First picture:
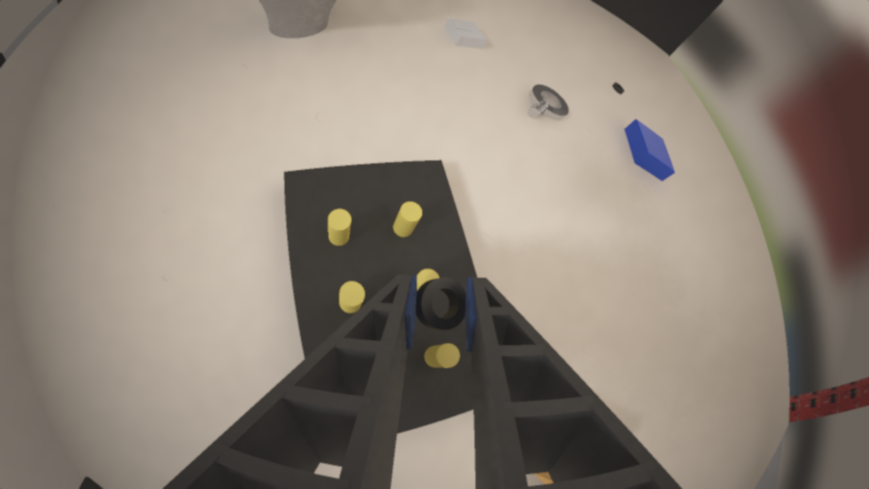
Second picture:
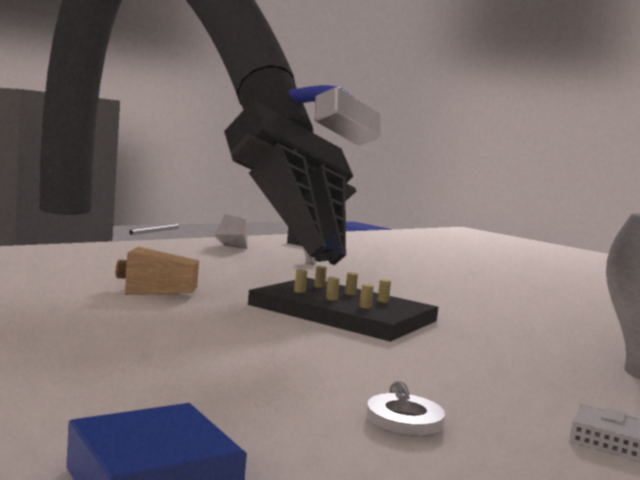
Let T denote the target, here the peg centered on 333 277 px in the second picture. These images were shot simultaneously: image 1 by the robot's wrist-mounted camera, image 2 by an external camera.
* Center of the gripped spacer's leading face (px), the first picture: (436, 304)
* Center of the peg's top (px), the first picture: (428, 280)
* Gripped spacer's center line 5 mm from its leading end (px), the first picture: (443, 303)
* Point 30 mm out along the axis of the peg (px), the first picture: (457, 254)
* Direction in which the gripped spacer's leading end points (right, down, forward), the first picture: [-0.46, 0.18, 0.87]
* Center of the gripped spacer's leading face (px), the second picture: (325, 259)
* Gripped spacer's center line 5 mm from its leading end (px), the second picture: (324, 253)
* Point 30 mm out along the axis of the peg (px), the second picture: (337, 238)
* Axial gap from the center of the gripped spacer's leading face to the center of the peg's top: 12.0 mm
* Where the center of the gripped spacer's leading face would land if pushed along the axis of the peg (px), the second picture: (324, 274)
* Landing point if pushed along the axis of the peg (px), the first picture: (426, 309)

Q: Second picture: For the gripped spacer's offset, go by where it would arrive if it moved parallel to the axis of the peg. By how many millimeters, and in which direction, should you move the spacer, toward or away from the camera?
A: 8.6 mm toward the camera

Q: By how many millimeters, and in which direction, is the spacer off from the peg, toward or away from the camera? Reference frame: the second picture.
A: 8.6 mm away from the camera

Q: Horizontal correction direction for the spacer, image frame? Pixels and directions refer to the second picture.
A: right

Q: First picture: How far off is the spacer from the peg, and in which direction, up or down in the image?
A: 11.5 mm down

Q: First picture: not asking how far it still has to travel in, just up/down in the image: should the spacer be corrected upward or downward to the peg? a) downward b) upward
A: b
